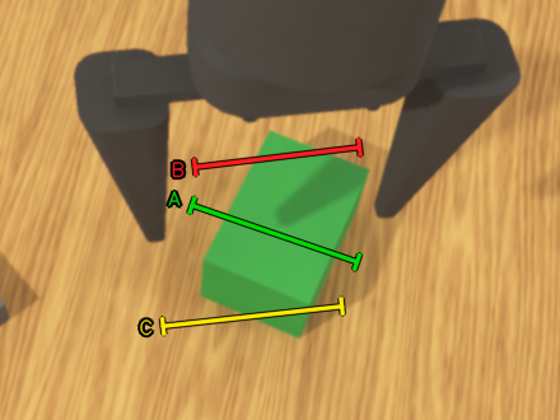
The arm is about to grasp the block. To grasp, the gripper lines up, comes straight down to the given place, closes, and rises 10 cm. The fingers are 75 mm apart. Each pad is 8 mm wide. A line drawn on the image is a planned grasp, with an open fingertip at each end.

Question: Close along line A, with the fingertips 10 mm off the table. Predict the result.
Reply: It's held firmly, and lifts cleanly.
